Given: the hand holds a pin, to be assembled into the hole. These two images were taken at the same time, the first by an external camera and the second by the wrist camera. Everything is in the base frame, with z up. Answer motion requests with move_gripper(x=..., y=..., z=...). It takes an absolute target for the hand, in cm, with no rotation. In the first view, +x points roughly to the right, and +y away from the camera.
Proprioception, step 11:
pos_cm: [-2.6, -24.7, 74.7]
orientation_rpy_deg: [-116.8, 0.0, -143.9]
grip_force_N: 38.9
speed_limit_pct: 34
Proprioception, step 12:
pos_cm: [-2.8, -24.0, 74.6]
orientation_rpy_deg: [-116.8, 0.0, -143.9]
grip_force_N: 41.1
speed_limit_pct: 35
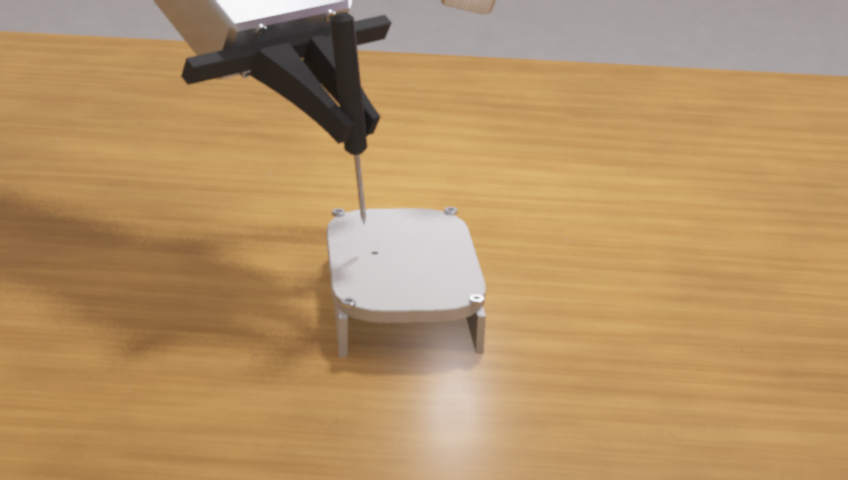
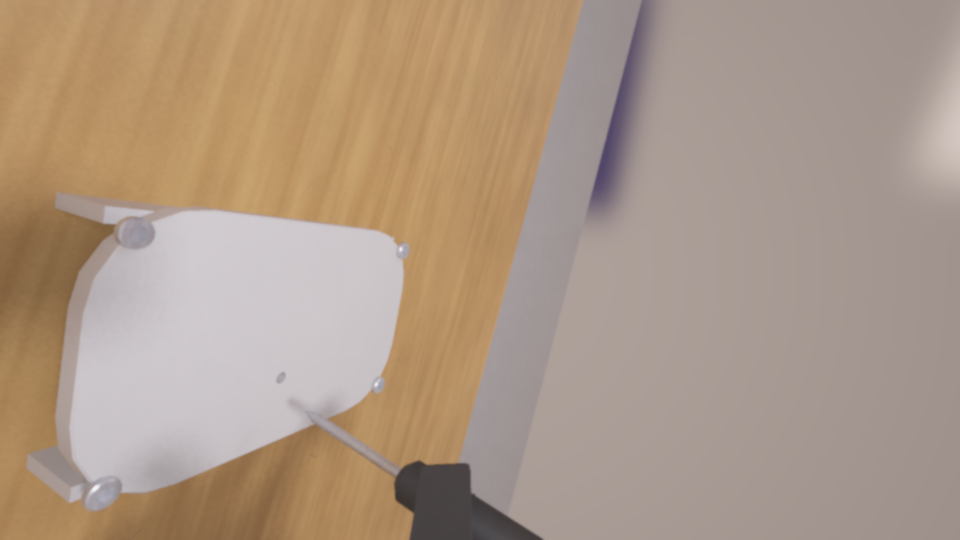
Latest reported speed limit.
35%
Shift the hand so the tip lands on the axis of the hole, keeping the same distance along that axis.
move_gripper(x=-2.4, y=-24.2, z=74.6)
